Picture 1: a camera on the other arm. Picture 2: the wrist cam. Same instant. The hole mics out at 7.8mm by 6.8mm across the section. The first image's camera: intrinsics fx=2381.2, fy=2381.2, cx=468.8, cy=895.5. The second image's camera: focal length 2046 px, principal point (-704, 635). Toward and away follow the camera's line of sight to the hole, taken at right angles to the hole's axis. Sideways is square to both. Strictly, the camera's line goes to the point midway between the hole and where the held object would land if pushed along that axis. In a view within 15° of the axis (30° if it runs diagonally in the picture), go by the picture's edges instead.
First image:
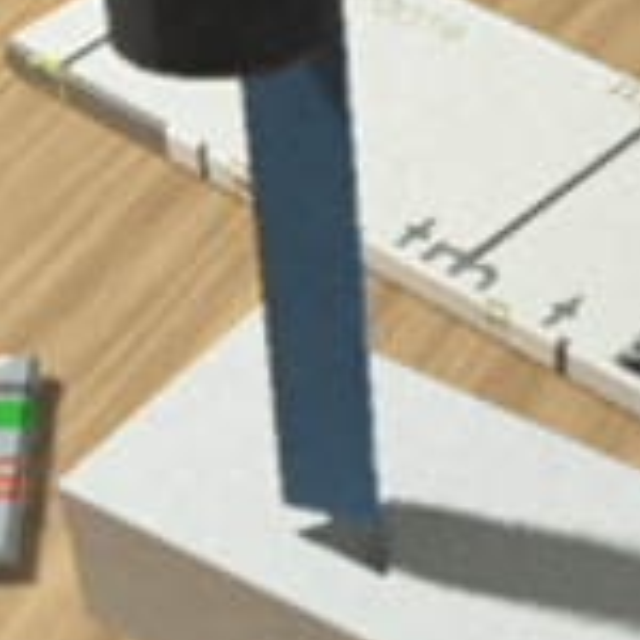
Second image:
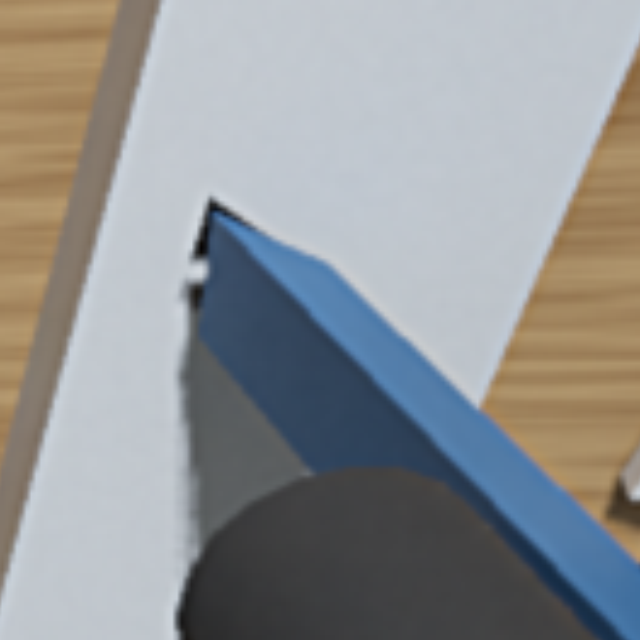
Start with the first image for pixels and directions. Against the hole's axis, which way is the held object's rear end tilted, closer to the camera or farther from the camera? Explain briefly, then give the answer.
If it were straight, the held object would be seen about 47° from end-on
It's seen about 61° from end-on
Its rear end leans 61 - 47 = 14° farther from the camera, so its tip points closer to the camera
Final answer: farther
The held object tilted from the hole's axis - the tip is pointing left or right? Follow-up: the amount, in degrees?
left, 1°
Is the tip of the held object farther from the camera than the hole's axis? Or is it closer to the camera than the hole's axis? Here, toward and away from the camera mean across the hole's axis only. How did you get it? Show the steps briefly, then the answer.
The first image: tip at (346, 504), hole at (359, 535)
The second image: tip at (243, 268), hole at (233, 261)
Let g be the gap along the axis, d the offset away from the first image's camera, and s the offset to the right in the first image
s ≈ -0.6 mm
In the first image it looks 2.0 mm out along the axis: 0.72 g + 0.69 d = 2.0
In the second image it looks 0.4 mm across the axis (right is positive): 0.96 d + 0.29 s = 0.4
Solving: g = 2.2 mm, d = 0.6 mm
Final answer: farther
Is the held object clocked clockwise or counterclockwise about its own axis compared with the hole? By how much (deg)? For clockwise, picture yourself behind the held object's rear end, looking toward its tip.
counterclockwise, 7°
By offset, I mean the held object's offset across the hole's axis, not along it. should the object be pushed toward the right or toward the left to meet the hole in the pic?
toward the right
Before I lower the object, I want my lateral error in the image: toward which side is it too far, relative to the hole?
The left.
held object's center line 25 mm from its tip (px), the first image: (316, 127)
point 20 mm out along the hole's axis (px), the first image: (335, 289)
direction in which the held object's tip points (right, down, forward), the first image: [0.04, 0.79, 0.62]
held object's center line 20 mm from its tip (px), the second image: (401, 436)
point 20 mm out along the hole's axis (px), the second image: (278, 473)
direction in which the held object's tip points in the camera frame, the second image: [0.02, -0.54, 0.84]
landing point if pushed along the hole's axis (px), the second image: (239, 248)
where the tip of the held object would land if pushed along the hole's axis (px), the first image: (349, 529)
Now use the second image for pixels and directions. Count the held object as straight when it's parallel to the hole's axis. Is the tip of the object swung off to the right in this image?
No.
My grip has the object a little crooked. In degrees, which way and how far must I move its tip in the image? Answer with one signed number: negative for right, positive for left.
-14°
